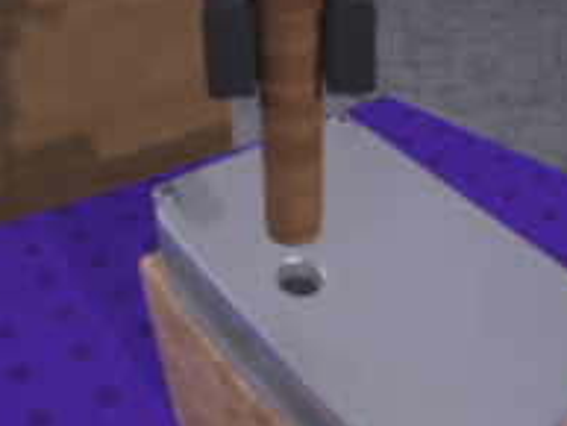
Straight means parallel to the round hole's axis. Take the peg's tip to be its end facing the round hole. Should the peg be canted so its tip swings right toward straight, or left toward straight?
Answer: Left
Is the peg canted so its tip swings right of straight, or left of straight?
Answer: Right
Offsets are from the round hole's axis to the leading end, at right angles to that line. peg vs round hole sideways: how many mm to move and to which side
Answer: 2.7 mm, right
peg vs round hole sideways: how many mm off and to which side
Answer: 2.7 mm, left
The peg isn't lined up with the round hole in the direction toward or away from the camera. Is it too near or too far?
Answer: Too near
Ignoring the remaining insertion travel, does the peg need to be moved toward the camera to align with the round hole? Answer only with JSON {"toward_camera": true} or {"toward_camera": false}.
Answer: {"toward_camera": false}
